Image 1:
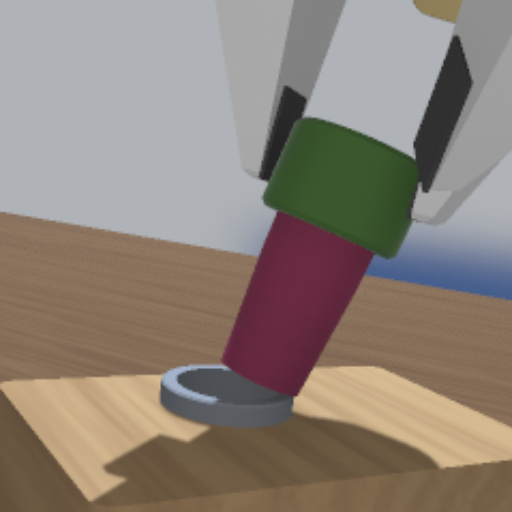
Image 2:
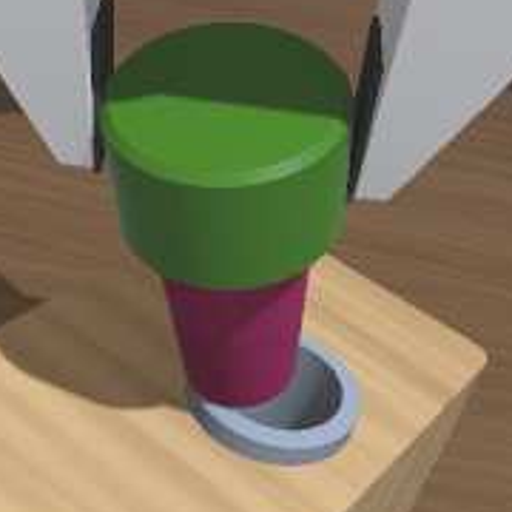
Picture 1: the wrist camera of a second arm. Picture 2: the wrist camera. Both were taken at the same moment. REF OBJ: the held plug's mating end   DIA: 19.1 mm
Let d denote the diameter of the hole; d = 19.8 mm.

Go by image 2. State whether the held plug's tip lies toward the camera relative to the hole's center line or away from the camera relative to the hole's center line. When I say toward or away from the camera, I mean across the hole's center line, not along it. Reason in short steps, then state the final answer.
Image 2: bottom at [240, 362], hole at [277, 380]
Image 1: bottom at [259, 376], hole at [228, 383]
Let g be the gap along the axis, d the offset away from image 2's camera, and s the offset to the right in image 2
s ≈ -5.9 mm
In image 2 it looks 0.9 mm out along the axis: 0.76 g + 0.65 d + 0.02 s = 0.9
In image 1 it looks 1.9 mm out along the axis: 0.96 g - 0.23 d + 0.16 s = 1.9
Solving: g = 2.6 mm, d = -1.5 mm
Answer: Toward
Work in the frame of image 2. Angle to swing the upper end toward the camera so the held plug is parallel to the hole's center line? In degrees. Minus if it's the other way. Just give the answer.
-14
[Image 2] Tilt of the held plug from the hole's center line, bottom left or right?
Right
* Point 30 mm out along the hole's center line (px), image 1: [246, 227]
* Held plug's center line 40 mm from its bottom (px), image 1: [350, 178]
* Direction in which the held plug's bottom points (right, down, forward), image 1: [-0.40, 0.91, 0.13]
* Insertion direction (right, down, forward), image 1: [-0.10, 0.97, 0.22]
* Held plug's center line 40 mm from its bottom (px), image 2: [228, 140]
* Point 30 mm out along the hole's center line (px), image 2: [335, 207]
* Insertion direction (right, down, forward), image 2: [-0.23, 0.73, 0.65]
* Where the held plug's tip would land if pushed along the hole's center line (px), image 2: [236, 375]
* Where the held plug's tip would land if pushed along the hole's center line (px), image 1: [257, 390]
